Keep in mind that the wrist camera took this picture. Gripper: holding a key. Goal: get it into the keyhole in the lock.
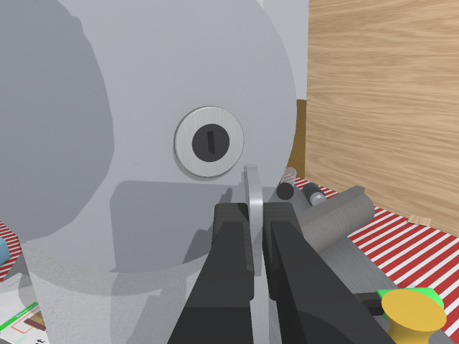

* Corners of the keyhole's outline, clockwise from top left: [207, 131], [213, 130], [215, 154], [209, 155]
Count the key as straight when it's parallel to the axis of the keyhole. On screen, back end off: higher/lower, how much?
Lower, 3°
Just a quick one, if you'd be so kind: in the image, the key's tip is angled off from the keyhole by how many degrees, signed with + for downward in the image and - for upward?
-3°
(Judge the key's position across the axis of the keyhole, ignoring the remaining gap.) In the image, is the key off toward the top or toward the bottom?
Bottom
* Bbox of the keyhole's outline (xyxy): [207, 130, 215, 155]
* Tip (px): [246, 169]
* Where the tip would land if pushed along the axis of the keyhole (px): [237, 161]
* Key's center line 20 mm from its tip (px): [249, 193]
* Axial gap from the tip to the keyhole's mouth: 9.7 mm
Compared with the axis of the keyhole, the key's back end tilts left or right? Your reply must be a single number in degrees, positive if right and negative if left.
-20
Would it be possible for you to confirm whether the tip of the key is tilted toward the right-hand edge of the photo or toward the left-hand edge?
It is tilted toward the right-hand edge.
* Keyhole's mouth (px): [211, 143]
